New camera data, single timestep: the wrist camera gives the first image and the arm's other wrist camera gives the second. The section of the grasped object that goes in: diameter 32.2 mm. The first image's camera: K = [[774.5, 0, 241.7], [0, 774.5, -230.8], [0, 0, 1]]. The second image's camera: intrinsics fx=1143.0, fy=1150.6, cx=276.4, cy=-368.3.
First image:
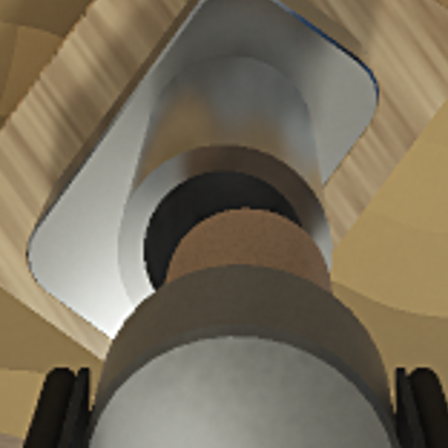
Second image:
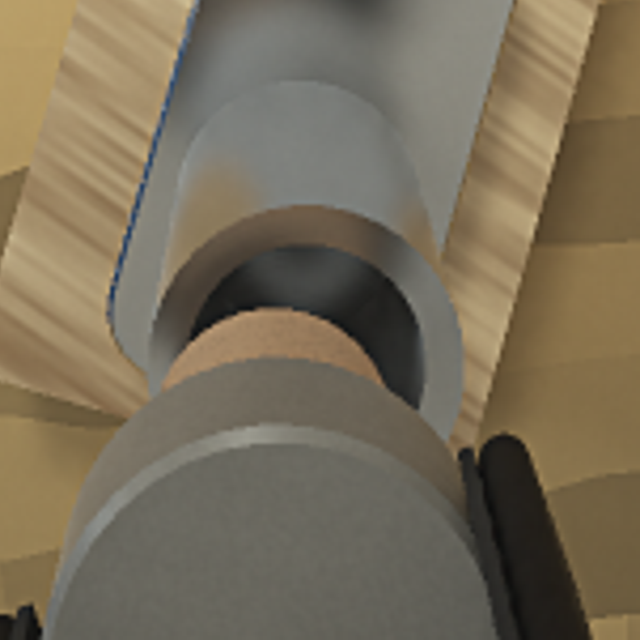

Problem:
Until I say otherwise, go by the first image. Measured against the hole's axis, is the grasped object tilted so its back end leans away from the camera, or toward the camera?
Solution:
Away
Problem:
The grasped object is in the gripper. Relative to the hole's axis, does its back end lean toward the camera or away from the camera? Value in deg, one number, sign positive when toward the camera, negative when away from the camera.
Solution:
-3
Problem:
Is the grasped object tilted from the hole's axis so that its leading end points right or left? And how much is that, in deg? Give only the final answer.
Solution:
Right, 1°
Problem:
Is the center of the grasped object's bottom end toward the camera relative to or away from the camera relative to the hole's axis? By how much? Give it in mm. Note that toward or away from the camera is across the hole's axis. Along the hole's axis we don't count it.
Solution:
0 mm
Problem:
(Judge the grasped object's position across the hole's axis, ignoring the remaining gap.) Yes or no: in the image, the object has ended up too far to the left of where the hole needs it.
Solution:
No
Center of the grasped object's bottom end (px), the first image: (248, 287)
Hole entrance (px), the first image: (224, 251)
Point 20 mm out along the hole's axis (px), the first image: (220, 324)
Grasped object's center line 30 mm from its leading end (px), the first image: (242, 437)
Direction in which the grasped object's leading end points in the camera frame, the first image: [0.04, -0.06, 1.00]
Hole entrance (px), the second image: (306, 366)
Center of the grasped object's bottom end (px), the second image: (273, 435)
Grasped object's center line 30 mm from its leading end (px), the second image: (276, 625)
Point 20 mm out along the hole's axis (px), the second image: (311, 472)
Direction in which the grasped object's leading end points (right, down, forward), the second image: [-0.01, 0.07, 1.00]
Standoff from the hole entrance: 11 mm
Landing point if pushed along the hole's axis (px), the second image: (272, 380)
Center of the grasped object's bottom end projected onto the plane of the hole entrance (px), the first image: (248, 250)
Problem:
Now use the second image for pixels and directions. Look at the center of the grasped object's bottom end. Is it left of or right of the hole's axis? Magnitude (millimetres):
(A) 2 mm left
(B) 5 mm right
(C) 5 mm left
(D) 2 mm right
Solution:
C
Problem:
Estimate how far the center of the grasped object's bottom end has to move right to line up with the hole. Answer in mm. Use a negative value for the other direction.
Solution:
5
